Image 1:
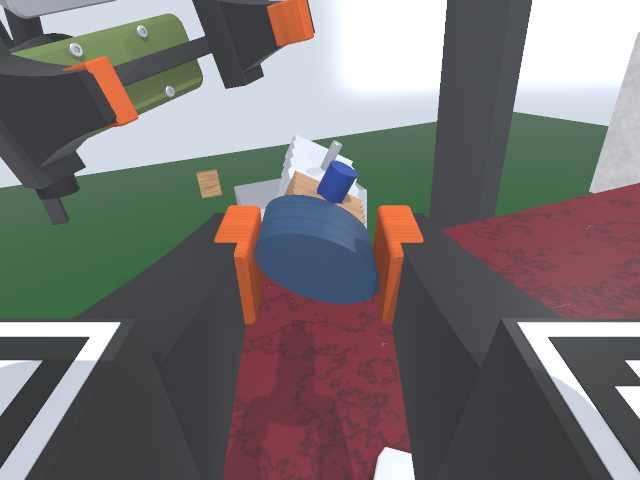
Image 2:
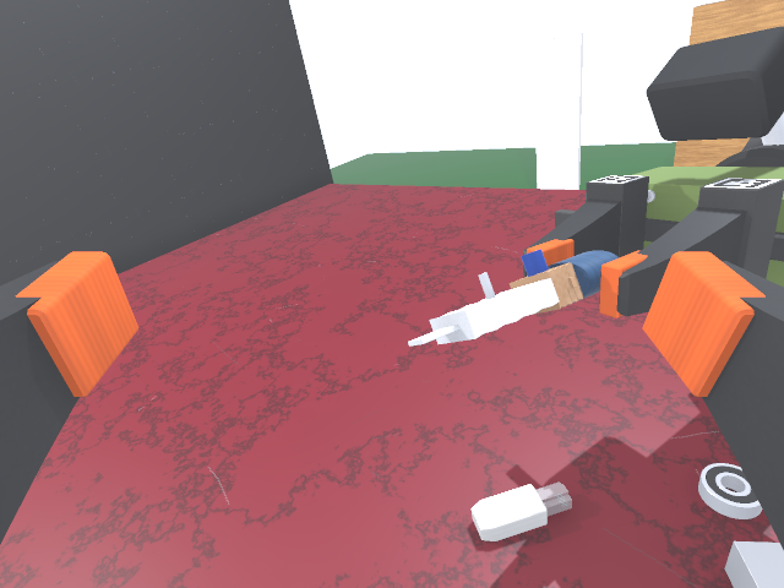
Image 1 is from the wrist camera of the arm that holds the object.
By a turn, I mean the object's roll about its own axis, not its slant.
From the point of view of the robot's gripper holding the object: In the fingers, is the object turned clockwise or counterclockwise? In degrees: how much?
25° clockwise
